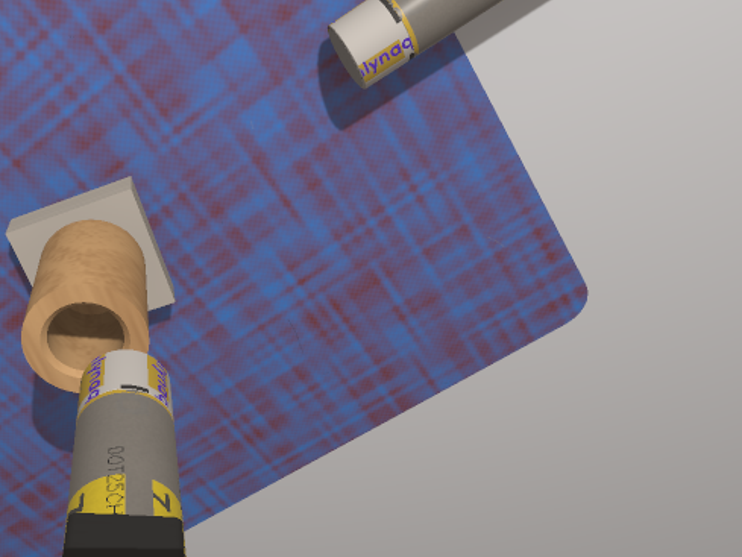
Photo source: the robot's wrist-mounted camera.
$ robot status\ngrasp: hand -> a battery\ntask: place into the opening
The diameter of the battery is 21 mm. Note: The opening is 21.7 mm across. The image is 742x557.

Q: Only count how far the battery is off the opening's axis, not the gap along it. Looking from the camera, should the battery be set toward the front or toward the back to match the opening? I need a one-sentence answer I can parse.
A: It should be set toward the back.

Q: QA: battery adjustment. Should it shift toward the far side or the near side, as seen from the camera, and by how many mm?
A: Far side, 7.5 mm

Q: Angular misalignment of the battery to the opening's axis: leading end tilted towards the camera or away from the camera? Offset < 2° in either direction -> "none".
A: none

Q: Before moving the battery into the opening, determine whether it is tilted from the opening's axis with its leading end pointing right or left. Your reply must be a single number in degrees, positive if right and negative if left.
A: 0

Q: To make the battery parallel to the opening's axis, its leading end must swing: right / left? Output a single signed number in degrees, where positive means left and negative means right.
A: 0
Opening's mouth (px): (85, 341)
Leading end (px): (125, 386)
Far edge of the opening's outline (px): (83, 373)
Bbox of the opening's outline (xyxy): [46, 307, 124, 373]
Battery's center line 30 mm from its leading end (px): (124, 478)
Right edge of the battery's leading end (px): (170, 388)
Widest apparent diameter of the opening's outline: 78 px
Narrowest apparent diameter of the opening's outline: 66 px
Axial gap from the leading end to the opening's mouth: 30.0 mm
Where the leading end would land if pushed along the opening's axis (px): (125, 320)
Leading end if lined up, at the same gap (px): (78, 409)
